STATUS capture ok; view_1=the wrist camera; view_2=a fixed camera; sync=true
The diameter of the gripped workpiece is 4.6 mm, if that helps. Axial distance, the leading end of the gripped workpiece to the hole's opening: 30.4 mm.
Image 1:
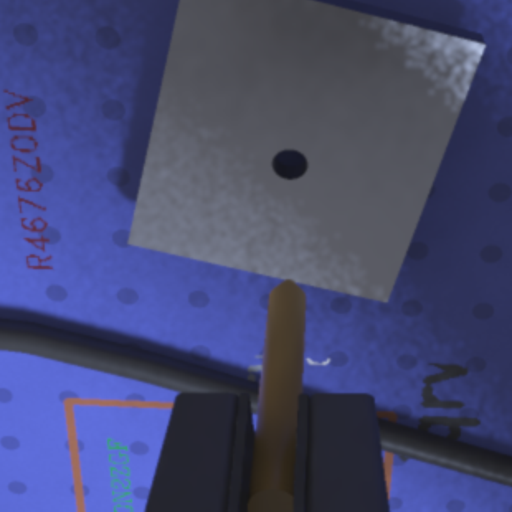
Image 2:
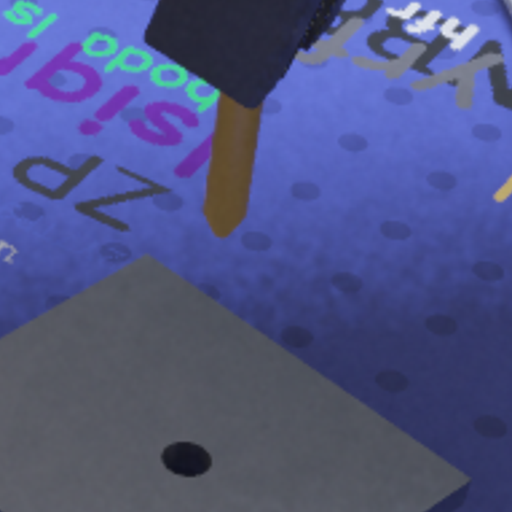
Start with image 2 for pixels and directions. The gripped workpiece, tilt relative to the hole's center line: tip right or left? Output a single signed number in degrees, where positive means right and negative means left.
3
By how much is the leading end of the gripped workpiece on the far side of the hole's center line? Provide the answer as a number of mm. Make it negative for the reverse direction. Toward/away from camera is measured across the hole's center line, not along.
2.4
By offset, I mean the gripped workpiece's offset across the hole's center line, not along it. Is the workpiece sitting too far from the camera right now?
Yes
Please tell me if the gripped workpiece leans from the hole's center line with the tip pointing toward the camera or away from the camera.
Toward
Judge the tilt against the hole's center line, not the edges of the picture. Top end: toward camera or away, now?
away
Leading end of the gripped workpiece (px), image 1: (288, 284)
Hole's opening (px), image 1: (289, 164)
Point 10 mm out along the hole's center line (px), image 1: (285, 201)
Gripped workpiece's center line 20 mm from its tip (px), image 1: (280, 405)
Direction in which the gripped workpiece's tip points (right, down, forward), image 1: [0.00, -0.36, 0.93]
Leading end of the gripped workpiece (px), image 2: (221, 233)
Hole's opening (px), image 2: (186, 459)
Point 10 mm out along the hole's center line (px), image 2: (200, 393)
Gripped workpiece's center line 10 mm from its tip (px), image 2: (233, 153)
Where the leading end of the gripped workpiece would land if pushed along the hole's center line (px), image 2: (178, 443)
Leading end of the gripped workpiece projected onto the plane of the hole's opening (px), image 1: (301, 154)
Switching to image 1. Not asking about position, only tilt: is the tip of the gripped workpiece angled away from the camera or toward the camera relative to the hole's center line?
Away
